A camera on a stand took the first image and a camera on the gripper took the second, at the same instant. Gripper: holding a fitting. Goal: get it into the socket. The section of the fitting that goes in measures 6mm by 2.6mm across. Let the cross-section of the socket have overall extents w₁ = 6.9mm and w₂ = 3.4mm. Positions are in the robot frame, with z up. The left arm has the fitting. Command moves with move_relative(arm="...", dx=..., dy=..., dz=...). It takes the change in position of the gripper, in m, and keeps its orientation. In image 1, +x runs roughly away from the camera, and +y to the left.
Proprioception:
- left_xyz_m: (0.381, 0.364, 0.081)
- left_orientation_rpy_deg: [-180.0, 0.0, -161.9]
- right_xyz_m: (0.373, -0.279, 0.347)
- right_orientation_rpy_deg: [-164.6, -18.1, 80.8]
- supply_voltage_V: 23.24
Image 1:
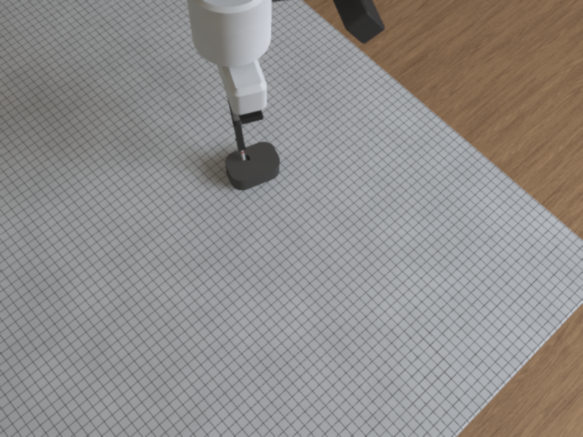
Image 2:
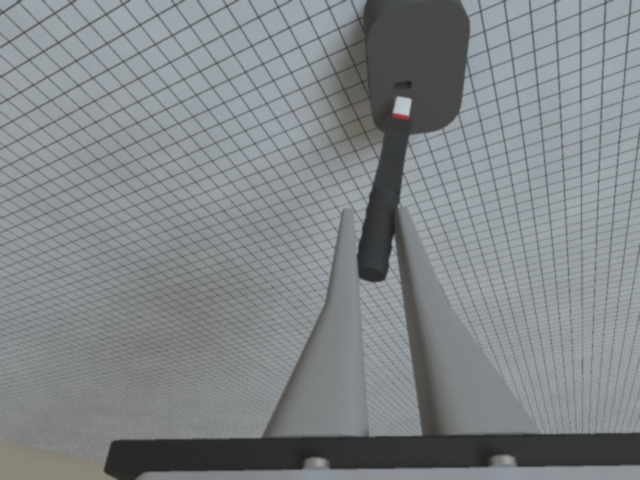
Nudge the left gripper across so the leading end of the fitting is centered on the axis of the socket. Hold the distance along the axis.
move_relative(arm="left", dx=0.002, dy=-0.004, dz=0.000)
